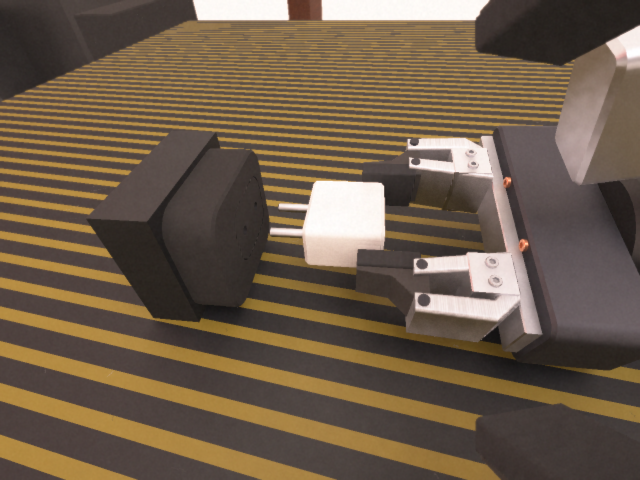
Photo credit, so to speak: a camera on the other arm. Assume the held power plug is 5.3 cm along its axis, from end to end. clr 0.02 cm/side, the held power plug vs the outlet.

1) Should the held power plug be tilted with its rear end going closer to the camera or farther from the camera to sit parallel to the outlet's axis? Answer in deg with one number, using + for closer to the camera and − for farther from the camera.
0

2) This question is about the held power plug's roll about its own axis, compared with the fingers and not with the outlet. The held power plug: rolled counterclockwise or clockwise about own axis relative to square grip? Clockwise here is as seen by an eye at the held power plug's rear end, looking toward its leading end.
Clockwise
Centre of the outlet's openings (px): [250, 217]
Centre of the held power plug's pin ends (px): [274, 219]
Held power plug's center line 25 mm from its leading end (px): [324, 221]
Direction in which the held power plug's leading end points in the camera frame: [-0.99, -0.05, 0.12]
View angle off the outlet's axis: 71°
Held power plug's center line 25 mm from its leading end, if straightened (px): [324, 221]
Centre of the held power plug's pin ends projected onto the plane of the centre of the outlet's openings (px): [250, 218]
